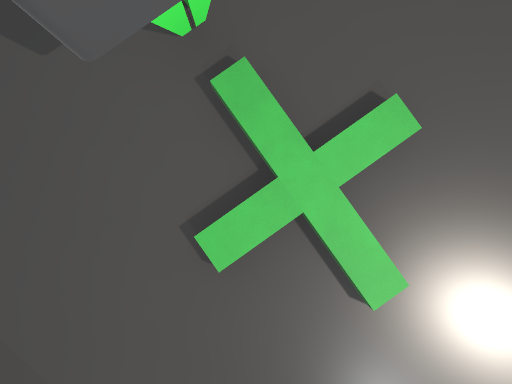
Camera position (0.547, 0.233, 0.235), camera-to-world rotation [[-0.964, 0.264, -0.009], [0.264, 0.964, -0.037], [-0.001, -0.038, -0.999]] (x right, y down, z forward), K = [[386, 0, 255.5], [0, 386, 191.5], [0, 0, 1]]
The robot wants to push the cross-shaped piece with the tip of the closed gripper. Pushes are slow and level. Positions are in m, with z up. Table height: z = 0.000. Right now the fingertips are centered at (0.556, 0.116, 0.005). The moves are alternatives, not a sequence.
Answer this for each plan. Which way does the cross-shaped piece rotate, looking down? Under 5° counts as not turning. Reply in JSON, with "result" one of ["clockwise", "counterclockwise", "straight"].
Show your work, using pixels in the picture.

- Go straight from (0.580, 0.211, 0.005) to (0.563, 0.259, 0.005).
Center of mass: (306, 182)
Path: (193, 186) to (241, 255)
Looking along the push, its line passes 0.056 m right of the center of mass.
Pushing on the right turns it counterclockwise.
Answer: {"result": "counterclockwise"}

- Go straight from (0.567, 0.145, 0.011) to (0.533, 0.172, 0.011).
Center of mass: (306, 182)
Path: (183, 72) to (252, 100)
Looking along the push, its line passes 0.032 m left of the center of mass.
Pushing on the left turns it clockwise.
Answer: {"result": "clockwise"}

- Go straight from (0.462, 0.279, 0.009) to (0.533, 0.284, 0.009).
Center of mass: (306, 182)
Path: (417, 245) to (302, 285)
Looking along the push, its line passes 0.056 m left of the center of mass.
Pushing on the left turns it clockwise.
Answer: {"result": "clockwise"}

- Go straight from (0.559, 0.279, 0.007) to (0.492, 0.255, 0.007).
Center of mass: (306, 182)
Path: (257, 287) to (355, 218)
Looking along the push, its line passes 0.034 m right of the center of mass.
Pushing on the right turns it counterclockwise.
Answer: {"result": "counterclockwise"}

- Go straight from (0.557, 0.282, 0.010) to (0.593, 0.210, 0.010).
Center of mass: (306, 182)
Path: (262, 293) to (168, 189)
Looking along the push, its line passes 0.063 m left of the center of mass.
Pushing on the left turns it clockwise.
Answer: {"result": "clockwise"}
